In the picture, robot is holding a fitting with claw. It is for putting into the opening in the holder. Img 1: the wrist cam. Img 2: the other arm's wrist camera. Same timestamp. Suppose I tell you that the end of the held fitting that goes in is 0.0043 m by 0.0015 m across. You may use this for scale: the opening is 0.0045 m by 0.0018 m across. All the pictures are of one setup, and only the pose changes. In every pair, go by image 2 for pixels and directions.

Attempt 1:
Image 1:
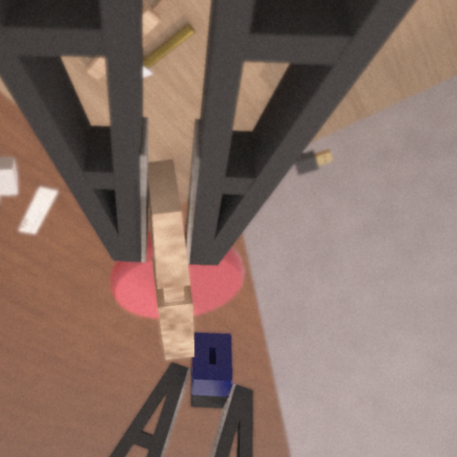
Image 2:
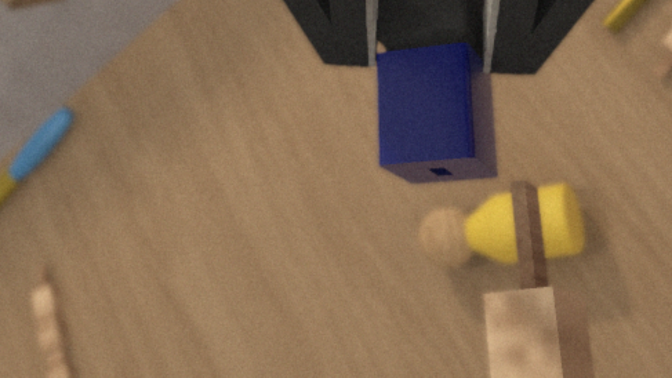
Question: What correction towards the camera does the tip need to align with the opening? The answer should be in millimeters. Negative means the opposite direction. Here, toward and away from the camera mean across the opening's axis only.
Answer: -1.7

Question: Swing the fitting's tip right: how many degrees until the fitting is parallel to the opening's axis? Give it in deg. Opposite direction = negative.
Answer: 2

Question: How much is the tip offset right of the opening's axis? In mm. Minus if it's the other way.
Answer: 8.4

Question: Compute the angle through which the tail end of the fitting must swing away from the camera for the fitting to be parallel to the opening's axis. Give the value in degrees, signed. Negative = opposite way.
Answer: 3
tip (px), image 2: (523, 184)
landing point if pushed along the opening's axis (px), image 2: (522, 165)
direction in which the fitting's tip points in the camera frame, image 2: [-0.05, -0.91, 0.40]

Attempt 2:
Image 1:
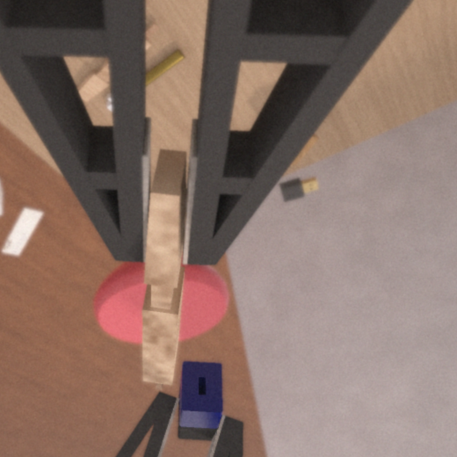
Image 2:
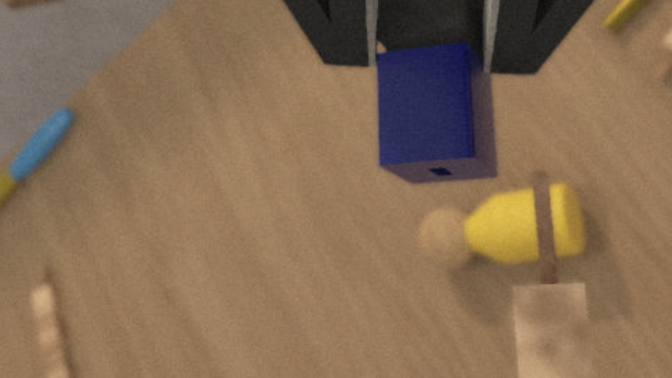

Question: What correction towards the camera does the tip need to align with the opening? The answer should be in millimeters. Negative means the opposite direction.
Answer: -1.9

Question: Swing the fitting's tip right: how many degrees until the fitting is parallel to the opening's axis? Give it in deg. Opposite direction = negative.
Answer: 1

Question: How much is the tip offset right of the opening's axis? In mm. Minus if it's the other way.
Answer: 10.1

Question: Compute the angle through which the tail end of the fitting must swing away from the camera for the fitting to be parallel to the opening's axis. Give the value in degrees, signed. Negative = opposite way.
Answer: -3
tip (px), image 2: (539, 173)
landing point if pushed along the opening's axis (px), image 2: (539, 164)
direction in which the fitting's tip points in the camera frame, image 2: [-0.04, -0.96, 0.29]

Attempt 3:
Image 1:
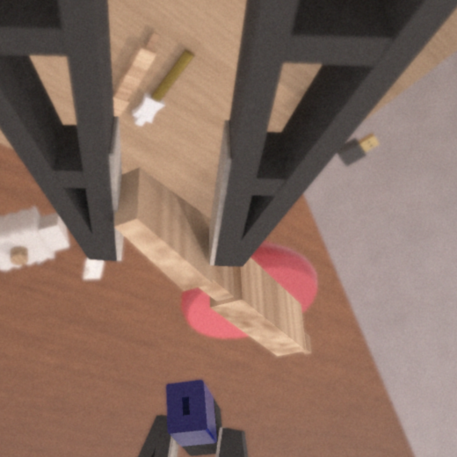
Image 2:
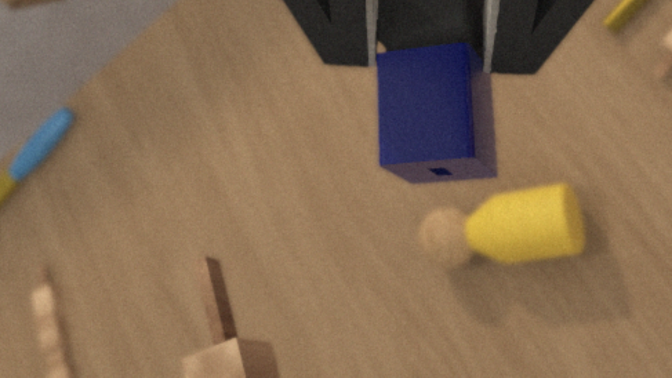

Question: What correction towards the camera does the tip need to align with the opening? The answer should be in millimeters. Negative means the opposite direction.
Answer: 19.6

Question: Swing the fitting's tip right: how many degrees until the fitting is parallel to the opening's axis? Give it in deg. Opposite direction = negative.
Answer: 16

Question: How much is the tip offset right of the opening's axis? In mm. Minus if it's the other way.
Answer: -26.0

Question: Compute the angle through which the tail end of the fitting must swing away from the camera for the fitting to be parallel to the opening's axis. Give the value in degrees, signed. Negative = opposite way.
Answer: 8
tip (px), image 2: (206, 259)
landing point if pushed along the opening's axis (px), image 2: (208, 203)
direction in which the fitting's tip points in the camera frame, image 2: [-0.32, -0.85, 0.43]

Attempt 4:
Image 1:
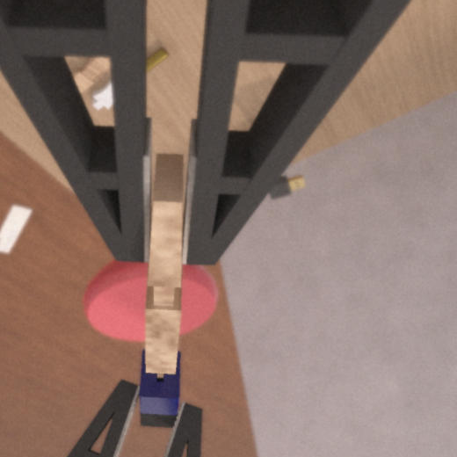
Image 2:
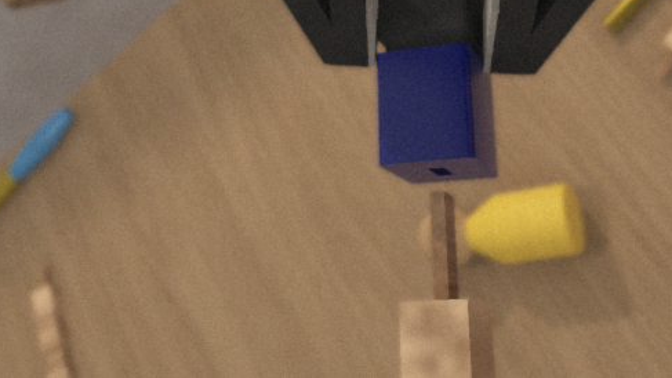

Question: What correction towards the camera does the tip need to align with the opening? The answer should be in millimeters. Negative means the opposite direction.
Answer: 0.0

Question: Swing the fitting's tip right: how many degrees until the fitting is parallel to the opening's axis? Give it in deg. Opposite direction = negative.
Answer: 0

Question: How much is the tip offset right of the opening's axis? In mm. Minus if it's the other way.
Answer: 0.0

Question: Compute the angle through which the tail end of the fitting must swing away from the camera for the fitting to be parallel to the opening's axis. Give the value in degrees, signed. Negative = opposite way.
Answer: 0
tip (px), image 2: (442, 193)
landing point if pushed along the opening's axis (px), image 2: (441, 171)
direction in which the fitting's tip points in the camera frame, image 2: [-0.03, -0.94, 0.35]
